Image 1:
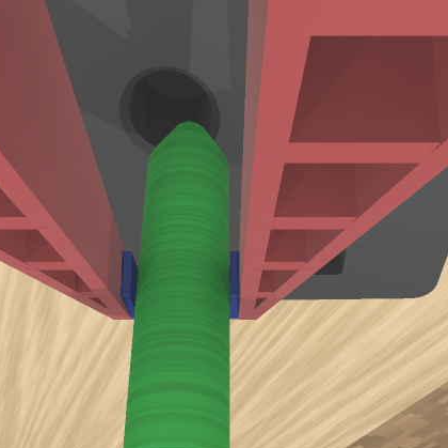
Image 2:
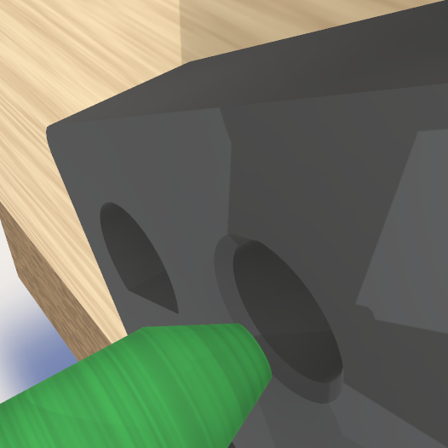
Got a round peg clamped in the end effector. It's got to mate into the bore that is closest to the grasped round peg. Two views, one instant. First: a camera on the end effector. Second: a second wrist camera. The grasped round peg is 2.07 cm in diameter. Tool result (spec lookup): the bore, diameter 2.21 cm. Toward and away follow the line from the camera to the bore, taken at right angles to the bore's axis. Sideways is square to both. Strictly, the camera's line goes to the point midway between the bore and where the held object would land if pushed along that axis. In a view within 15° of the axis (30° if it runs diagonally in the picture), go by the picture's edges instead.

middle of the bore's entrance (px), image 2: (272, 317)
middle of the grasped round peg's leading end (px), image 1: (189, 136)
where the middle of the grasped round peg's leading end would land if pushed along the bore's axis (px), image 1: (190, 129)
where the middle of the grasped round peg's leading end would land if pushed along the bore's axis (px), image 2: (268, 341)
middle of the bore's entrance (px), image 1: (170, 117)
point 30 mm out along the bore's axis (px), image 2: (87, 425)
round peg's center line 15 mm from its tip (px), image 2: (162, 401)
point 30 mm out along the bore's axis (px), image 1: (158, 193)
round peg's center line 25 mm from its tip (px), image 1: (186, 208)
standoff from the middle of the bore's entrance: 0.30 cm
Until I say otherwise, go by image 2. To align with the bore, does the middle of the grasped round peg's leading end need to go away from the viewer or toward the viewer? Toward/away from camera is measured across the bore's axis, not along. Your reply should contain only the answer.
toward
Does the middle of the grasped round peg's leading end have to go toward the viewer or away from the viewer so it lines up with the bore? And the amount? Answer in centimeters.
0.56 cm toward
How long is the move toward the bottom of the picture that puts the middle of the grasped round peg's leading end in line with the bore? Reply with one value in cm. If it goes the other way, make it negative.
-0.26
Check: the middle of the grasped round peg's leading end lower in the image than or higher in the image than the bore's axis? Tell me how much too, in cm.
0.26 cm lower
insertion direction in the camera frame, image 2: [0.87, -0.42, 0.24]
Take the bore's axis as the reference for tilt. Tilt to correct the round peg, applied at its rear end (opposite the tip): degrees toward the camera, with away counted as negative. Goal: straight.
5.9°
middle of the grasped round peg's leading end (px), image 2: (252, 351)
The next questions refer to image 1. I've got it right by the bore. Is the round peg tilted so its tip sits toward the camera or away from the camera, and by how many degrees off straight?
Tip toward the camera, 5.2°
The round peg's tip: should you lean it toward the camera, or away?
away
